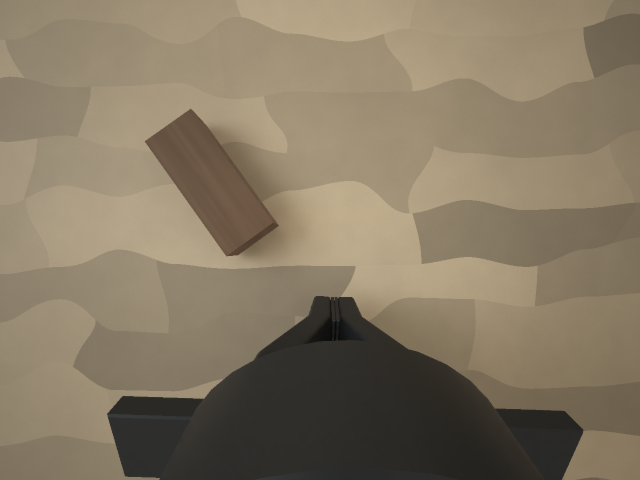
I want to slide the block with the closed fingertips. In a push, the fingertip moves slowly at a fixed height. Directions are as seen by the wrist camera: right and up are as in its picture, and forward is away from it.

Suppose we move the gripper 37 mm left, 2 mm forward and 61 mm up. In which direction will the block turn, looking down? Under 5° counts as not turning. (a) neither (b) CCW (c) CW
b
